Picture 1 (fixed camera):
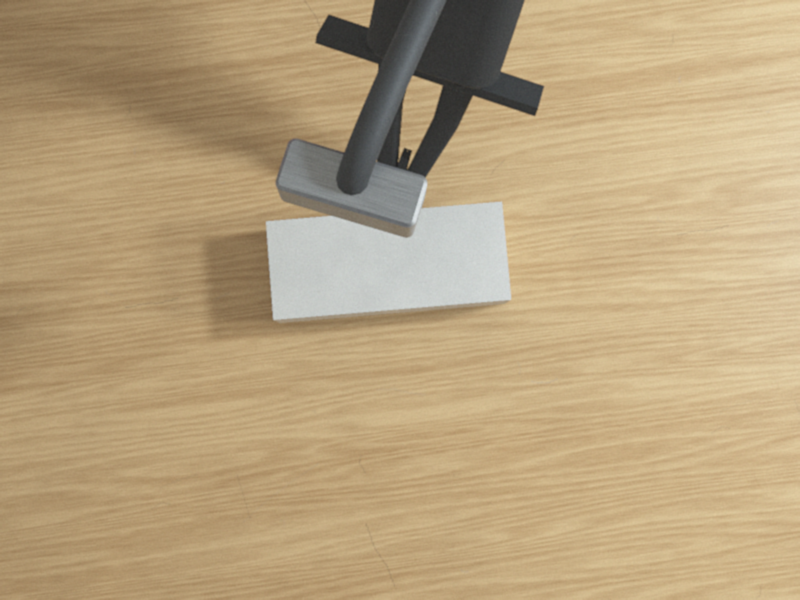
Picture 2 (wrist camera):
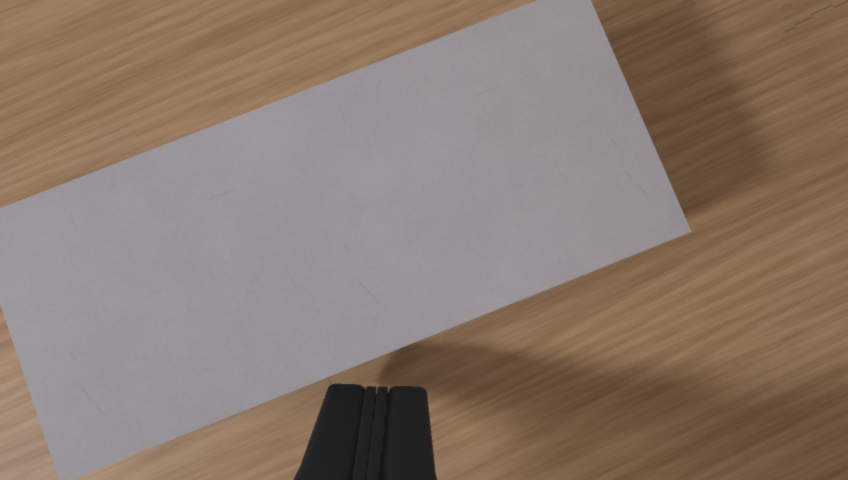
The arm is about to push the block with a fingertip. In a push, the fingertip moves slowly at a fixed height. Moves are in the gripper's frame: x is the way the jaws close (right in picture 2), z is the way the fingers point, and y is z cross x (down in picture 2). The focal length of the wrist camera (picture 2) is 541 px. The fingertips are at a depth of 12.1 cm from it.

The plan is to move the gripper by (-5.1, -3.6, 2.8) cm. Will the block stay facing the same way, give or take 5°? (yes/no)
no
